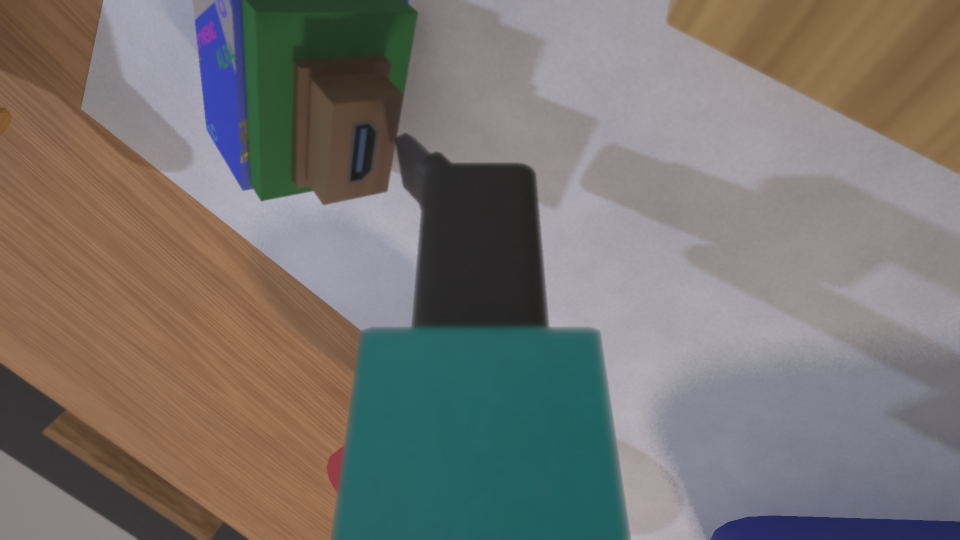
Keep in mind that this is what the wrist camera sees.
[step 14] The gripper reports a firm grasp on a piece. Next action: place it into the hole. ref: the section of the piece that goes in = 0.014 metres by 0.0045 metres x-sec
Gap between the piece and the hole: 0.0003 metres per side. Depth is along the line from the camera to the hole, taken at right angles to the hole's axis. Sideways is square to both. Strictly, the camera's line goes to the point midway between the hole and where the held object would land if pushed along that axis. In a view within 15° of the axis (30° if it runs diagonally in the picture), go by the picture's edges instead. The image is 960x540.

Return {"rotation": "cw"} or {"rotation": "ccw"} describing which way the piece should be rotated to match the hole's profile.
{"rotation": "cw"}
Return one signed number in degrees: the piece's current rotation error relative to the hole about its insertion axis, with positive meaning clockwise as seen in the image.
-18
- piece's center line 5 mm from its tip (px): (419, 171)
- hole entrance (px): (363, 153)
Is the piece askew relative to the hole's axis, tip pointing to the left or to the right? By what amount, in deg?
left, 2 degrees
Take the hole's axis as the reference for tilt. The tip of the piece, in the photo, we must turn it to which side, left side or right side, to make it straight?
right
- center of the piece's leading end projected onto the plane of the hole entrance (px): (390, 139)
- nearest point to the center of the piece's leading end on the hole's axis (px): (379, 172)
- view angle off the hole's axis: 45 degrees
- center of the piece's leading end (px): (407, 158)
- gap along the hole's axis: 7.5 mm
